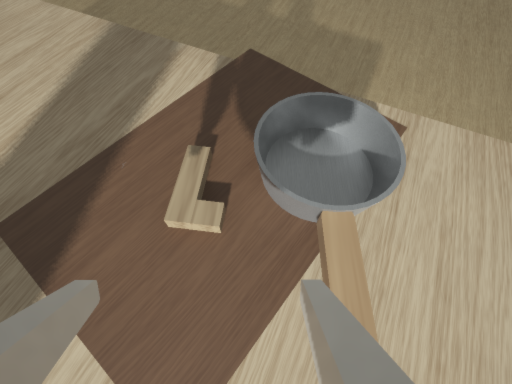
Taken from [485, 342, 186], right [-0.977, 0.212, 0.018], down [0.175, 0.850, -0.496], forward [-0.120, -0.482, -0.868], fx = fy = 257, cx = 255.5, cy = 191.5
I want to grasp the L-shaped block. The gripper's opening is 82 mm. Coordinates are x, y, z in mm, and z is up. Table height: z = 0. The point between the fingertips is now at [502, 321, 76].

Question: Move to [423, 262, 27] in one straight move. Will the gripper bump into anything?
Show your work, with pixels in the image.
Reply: Path of the gripper's tip: [200, 289] to [312, 191]
Height above the table: 76 mm to 27 mm
After 86 mm, a finger hits the pan at [360, 207].
Answer: Yes

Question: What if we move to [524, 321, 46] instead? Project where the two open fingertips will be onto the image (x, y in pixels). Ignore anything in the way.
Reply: [80, 309] and [247, 308]

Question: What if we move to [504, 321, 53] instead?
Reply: [118, 298] and [289, 297]
